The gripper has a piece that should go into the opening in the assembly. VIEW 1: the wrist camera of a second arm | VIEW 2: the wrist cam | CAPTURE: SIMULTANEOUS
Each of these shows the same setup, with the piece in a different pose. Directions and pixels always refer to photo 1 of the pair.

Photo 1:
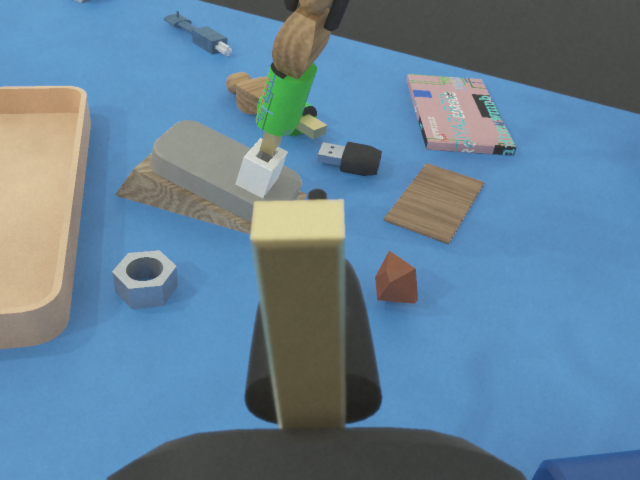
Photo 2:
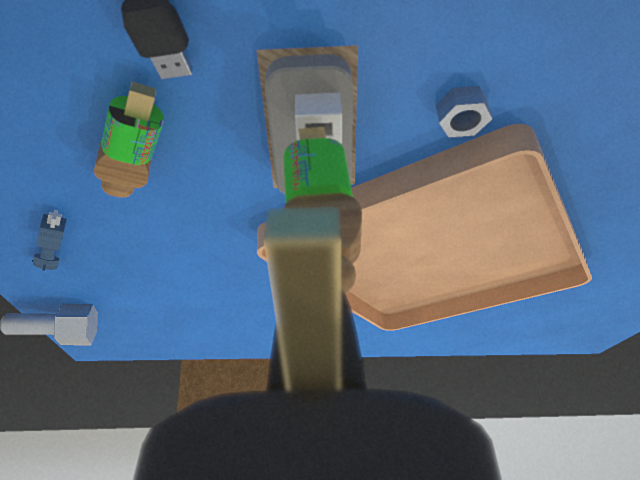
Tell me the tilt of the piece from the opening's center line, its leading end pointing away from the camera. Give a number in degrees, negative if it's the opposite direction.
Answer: 2.1

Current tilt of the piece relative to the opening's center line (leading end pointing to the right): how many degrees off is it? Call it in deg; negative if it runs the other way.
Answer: 1.4

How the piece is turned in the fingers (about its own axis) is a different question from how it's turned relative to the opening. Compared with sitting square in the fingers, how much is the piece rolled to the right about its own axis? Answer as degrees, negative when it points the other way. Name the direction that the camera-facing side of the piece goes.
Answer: 0.1

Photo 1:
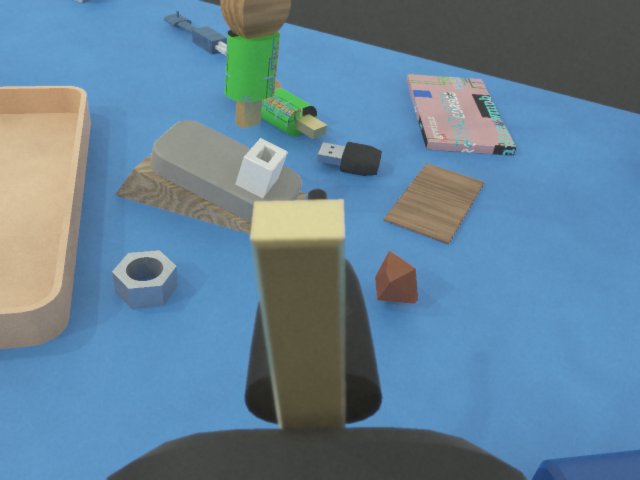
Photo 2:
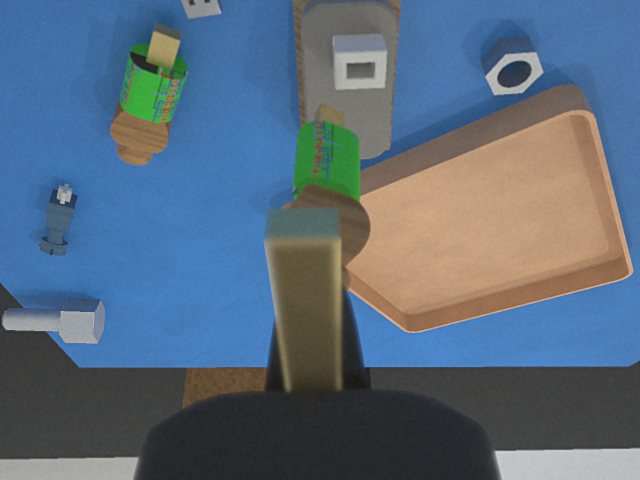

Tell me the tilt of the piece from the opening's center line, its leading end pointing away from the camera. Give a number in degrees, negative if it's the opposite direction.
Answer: -7.0

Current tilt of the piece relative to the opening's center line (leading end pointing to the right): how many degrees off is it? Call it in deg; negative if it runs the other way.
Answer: 11.9

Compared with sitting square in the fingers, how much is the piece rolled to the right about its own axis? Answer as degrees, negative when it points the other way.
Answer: -27.8

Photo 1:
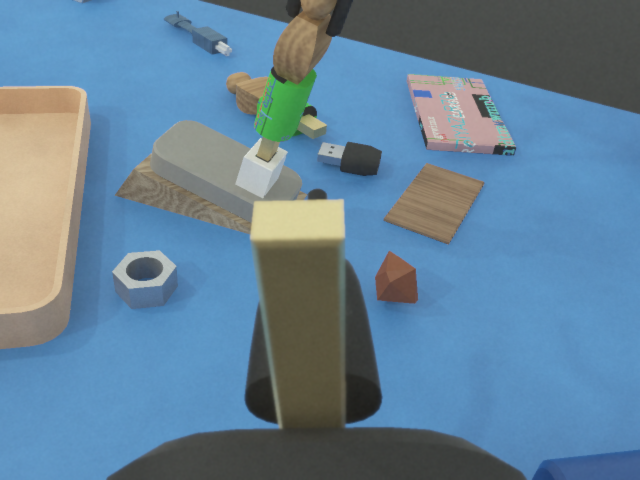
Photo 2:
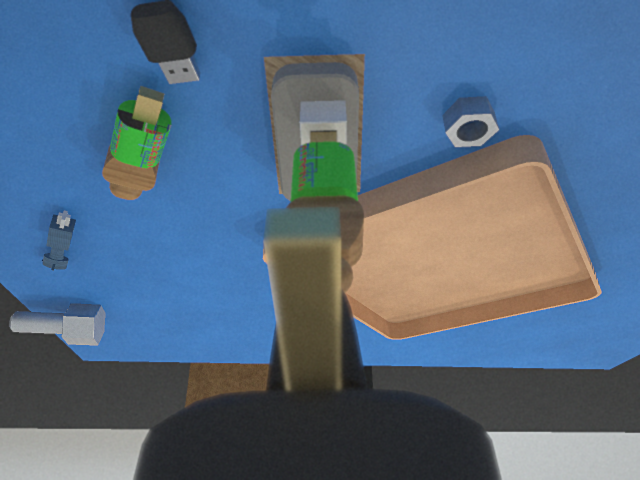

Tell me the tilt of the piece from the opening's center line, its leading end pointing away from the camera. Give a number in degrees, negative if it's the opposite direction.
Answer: 0.0

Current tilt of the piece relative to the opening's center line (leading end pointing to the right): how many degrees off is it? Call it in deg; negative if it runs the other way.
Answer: 0.0

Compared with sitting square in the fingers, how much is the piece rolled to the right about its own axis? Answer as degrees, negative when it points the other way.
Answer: 0.0

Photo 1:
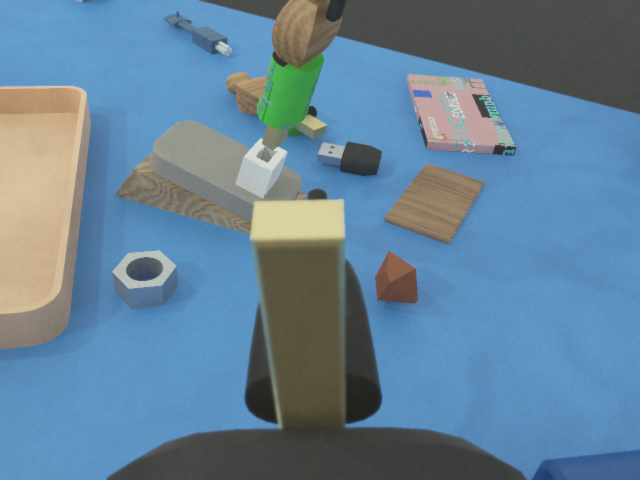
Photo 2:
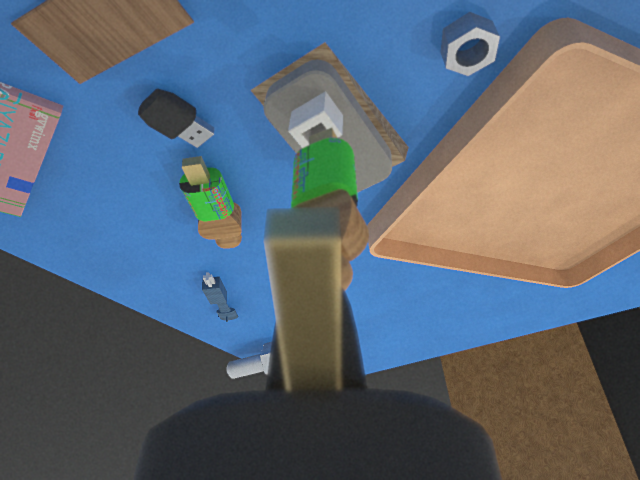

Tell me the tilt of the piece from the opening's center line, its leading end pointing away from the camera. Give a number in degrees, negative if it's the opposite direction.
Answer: 2.2

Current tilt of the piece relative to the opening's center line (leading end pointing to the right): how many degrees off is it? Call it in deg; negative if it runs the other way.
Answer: 2.1

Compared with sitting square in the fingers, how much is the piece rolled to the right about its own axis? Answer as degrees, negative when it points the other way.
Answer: 23.6
